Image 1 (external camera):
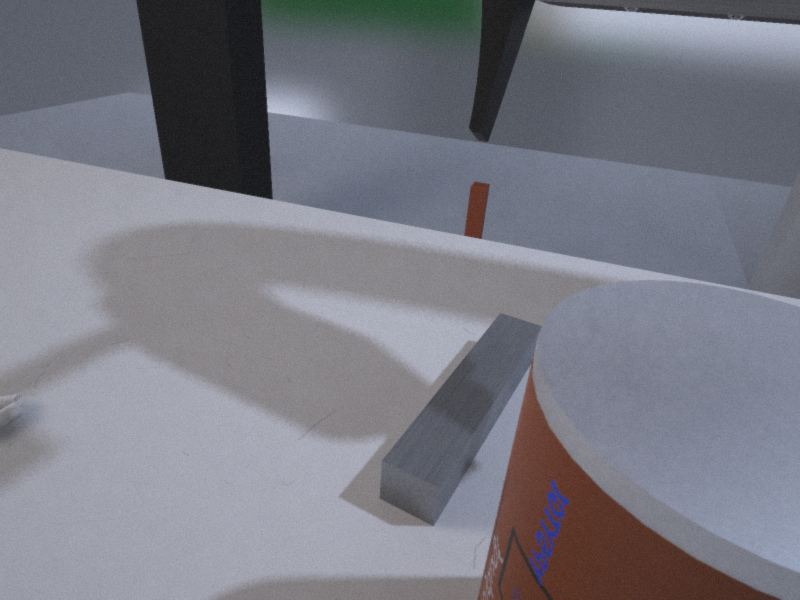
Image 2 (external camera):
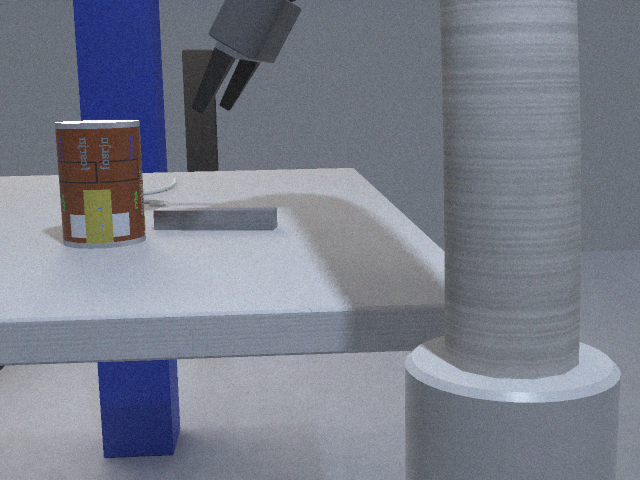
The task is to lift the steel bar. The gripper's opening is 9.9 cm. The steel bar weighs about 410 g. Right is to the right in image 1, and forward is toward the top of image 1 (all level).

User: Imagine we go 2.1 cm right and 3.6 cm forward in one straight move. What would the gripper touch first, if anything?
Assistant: Nothing
